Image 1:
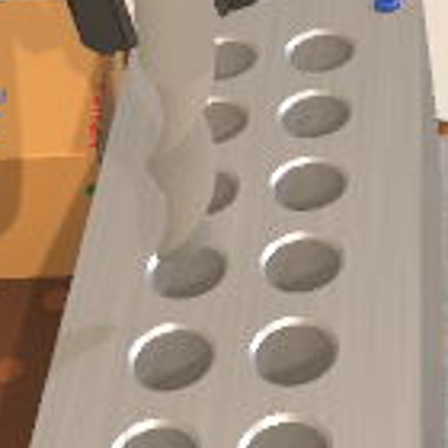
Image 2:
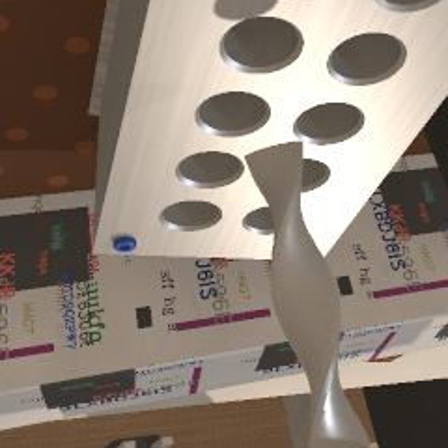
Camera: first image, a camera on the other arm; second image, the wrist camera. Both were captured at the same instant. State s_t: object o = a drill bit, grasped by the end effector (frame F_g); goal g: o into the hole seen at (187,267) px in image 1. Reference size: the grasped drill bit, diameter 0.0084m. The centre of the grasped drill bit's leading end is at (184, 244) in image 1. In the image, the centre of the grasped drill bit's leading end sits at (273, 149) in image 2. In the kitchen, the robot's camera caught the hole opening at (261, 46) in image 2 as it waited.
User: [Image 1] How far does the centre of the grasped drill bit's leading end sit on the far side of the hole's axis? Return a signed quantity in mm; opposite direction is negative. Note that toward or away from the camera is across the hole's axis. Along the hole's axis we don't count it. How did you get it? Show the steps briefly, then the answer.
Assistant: Image 1: leading end at (184, 244), hole at (187, 267)
Image 2: leading end at (273, 149), hole at (261, 46)
Let g be the gap along the axis, d the offset away from image 1's camera, and s the offset to the right in image 1
s ≈ 0.4 mm
In image 1 it looks 3.0 mm out along the axis: 0.73 g + 0.68 d = 3.0
In image 2 it looks 14.0 mm out along the axis: 0.74 g - 0.67 d + 0.04 s = 14.0
Solving: g = 11.6 mm, d = -8.1 mm
=> -8.1
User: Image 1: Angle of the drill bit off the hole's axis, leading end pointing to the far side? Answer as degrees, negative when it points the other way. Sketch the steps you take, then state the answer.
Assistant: Leading end at (184, 244)
30 mm back along its center line: (178, 105)
If it were straight, that would be at (136, 57)
The difference has a component of 45.7 px to the near side
At about 5.15 px/mm, that's 45.7 / 5.15 = 8.9 mm
Its rear end leans asin(8.9 / 30) = 17° that way, so its leading end points to the far side
=> 17
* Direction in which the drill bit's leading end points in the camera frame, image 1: [-0.02, 0.65, 0.76]
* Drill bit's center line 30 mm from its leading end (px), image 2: (323, 379)
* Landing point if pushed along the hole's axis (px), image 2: (265, 83)
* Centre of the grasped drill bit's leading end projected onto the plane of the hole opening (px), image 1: (200, 308)
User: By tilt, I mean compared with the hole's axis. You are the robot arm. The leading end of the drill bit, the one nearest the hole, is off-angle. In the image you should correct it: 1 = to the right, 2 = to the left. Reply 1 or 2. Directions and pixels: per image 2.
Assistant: 1
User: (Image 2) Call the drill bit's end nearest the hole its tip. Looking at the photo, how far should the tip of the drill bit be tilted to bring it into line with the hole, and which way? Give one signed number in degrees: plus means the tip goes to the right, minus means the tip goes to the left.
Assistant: 5°
